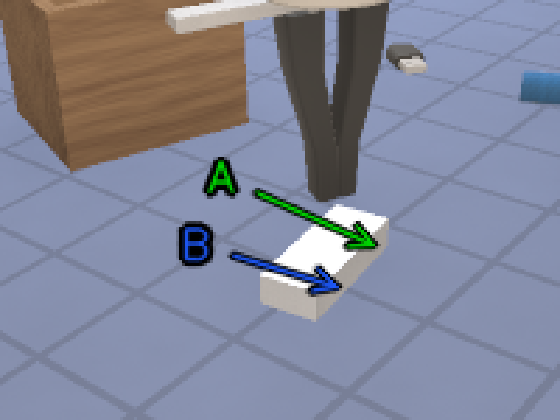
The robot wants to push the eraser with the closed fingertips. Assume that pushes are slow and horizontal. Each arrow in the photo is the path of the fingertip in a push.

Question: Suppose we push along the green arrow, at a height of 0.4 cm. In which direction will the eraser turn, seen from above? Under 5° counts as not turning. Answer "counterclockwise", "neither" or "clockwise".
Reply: clockwise
